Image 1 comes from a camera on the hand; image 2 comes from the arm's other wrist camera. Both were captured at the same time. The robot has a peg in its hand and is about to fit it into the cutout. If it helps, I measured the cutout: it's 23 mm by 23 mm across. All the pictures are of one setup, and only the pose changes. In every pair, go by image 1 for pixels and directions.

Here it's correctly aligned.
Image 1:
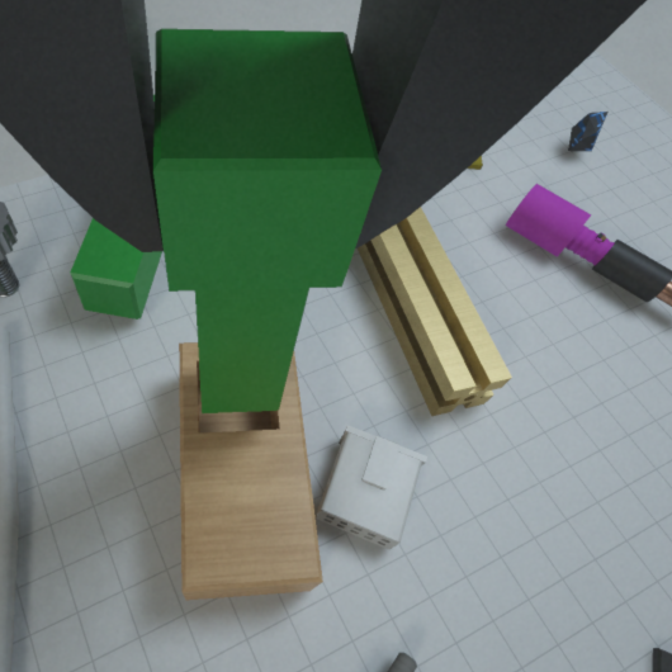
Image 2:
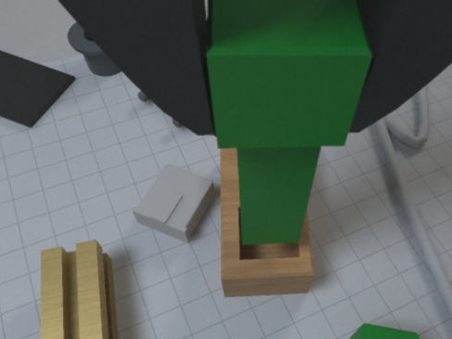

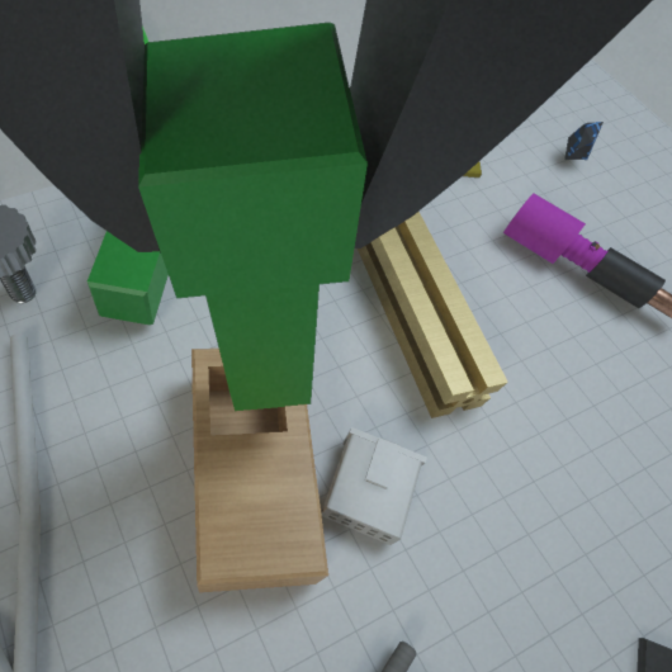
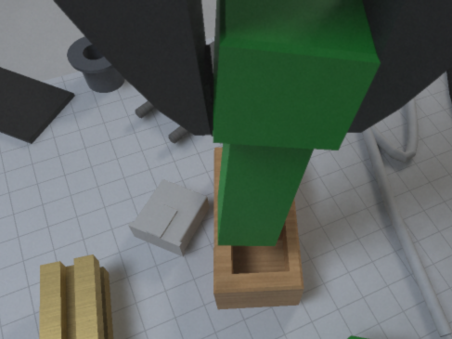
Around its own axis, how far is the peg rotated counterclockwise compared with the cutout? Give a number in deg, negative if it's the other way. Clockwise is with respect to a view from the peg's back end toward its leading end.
0
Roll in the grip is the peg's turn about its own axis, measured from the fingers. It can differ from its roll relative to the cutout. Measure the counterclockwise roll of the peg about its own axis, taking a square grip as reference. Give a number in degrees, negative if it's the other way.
0

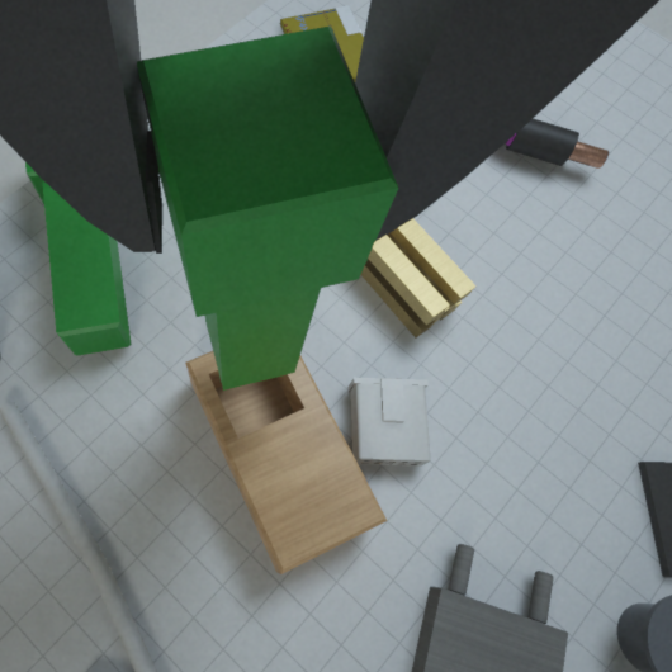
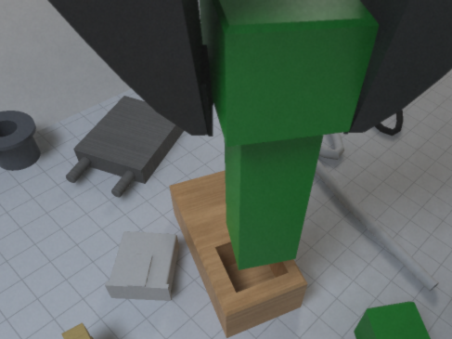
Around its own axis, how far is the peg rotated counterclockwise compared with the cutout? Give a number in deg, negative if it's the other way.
-10
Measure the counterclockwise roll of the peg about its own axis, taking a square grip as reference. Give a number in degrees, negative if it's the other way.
12

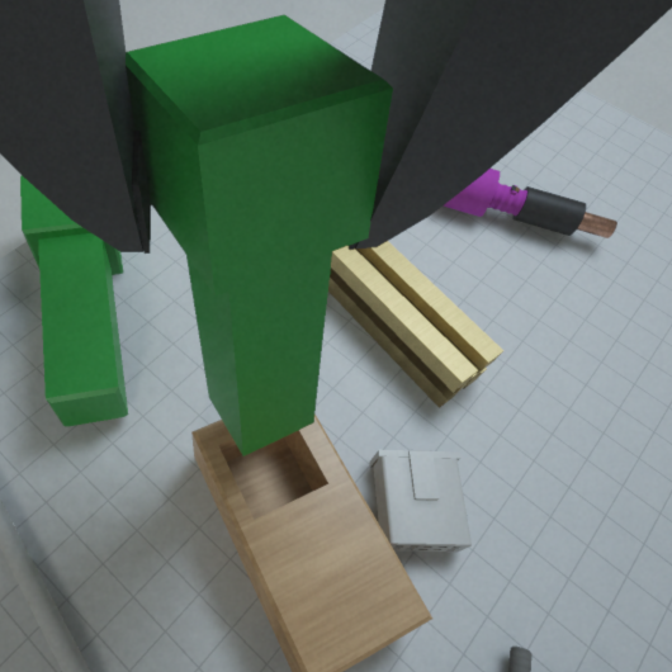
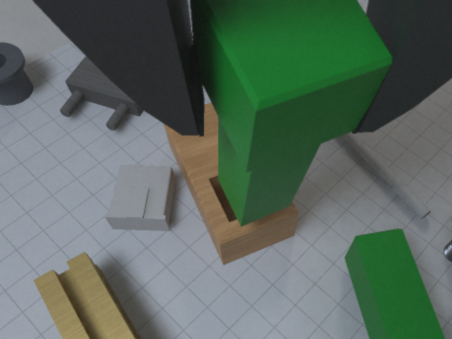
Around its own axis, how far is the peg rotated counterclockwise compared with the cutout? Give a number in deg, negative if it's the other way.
1
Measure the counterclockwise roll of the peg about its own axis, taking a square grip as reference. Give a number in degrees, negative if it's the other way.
23

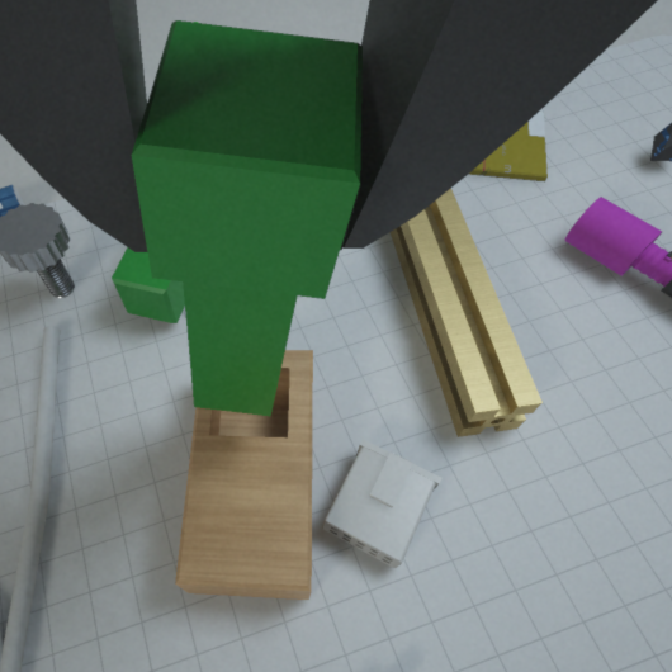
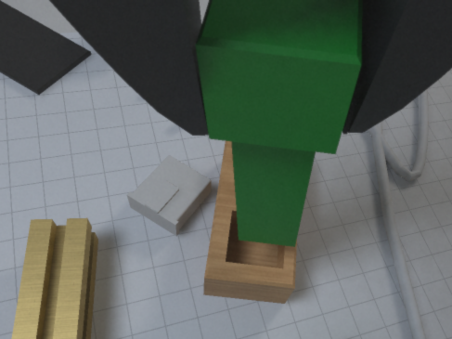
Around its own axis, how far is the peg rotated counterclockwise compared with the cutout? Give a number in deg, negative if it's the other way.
-3
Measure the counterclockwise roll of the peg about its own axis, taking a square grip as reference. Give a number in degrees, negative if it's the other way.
-10

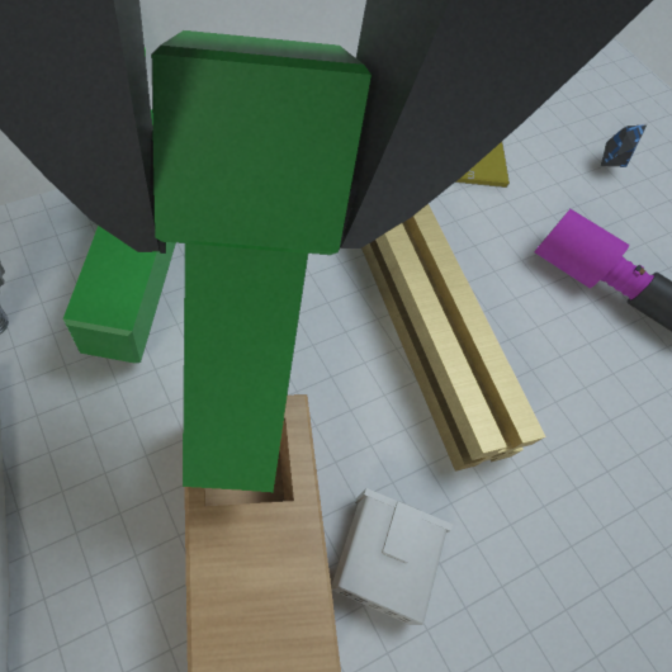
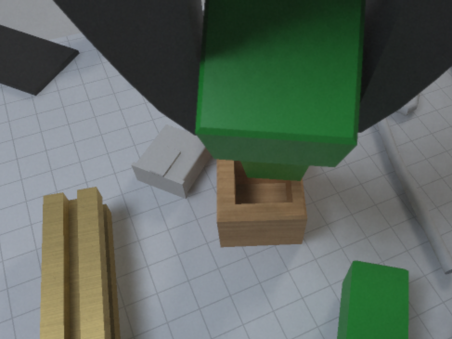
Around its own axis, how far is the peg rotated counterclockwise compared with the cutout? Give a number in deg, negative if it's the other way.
-7
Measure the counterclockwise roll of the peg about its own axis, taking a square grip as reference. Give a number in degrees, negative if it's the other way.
-6
